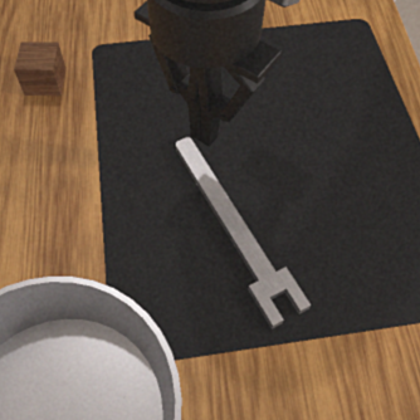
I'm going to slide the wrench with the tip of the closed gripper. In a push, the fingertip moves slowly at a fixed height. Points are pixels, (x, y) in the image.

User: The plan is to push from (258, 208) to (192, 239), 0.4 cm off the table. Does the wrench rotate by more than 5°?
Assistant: Yes
